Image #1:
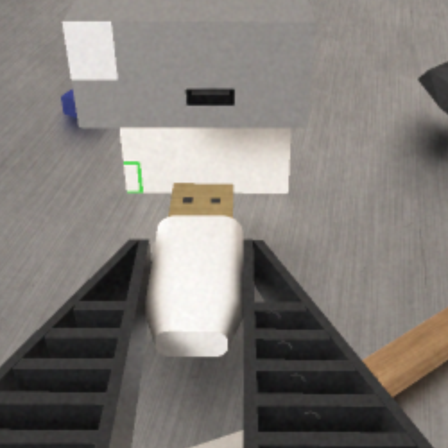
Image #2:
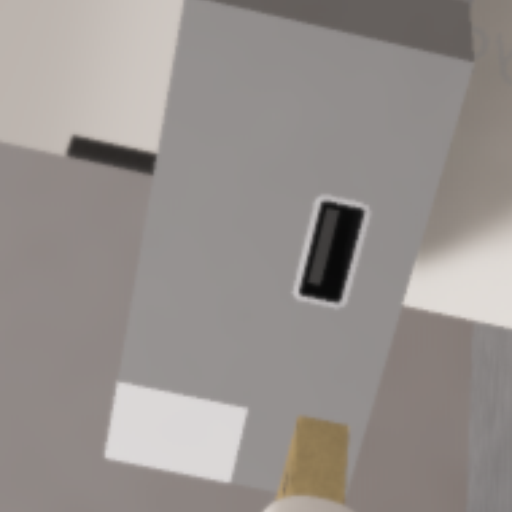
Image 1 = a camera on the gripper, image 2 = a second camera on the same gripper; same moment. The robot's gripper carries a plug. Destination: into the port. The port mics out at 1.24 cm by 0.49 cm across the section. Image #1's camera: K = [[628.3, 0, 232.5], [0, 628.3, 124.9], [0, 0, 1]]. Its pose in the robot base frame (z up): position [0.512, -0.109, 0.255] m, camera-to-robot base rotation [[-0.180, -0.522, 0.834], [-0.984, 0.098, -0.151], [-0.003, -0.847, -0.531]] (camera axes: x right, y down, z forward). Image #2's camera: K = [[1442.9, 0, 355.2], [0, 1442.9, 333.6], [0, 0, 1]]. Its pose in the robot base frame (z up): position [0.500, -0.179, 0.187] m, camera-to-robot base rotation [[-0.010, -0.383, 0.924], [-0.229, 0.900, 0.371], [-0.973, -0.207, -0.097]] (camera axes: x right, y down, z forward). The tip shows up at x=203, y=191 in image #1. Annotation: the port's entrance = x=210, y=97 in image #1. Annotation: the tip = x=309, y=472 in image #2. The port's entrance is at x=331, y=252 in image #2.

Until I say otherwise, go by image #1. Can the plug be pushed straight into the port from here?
Yes. It's lined up and straight, so slide it straight in.
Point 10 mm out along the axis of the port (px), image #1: x=208, y=117
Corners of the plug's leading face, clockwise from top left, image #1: x=173, y=182, x=233, y=182, x=233, y=200, x=174, y=200
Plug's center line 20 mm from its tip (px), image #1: x=197, y=262
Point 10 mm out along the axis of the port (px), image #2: x=326, y=301
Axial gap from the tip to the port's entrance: 38.4 mm
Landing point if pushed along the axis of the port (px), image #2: x=330, y=251
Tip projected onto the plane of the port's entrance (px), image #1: x=211, y=97
